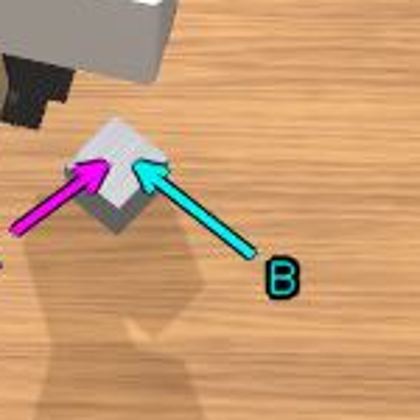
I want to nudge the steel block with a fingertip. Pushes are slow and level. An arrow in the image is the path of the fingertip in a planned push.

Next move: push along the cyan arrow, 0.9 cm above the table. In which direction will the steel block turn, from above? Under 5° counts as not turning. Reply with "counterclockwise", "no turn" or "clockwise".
counterclockwise
